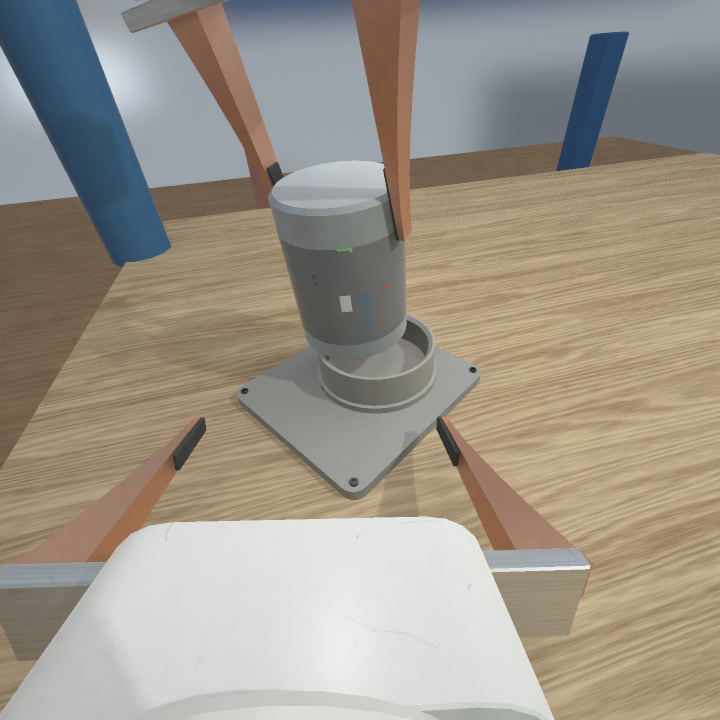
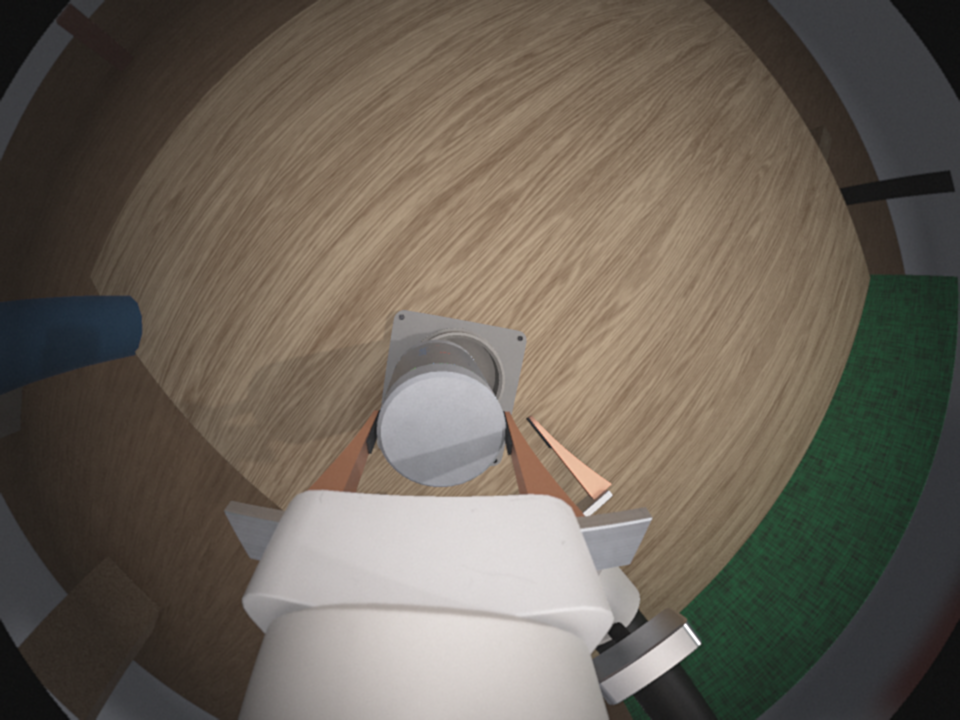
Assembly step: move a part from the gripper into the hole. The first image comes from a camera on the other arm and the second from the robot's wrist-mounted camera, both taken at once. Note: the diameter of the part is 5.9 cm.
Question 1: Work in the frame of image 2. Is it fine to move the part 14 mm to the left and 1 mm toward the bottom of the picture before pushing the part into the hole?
Not yet. That move goes the wrong way. Swing the part's tail end 6° toward the top of the picture, pivoting on its leading end. Move the part 14 mm to the right and 1 mm toward the bottom of the picture. Then push it straight in.
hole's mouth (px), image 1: (375, 339)
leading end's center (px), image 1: (355, 326)
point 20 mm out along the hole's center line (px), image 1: (374, 309)
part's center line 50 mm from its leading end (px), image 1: (344, 246)
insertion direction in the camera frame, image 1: [0.05, 0.77, 0.63]
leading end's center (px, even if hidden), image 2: (436, 382)
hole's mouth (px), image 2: (456, 381)
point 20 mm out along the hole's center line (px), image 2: (458, 388)
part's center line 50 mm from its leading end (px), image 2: (439, 410)
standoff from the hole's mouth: 4 mm
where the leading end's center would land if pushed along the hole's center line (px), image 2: (436, 381)
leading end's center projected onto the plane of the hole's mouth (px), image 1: (356, 332)
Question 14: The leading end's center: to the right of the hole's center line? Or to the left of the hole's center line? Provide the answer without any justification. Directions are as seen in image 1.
left
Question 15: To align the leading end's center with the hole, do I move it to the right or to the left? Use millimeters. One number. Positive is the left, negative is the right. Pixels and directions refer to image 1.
-11
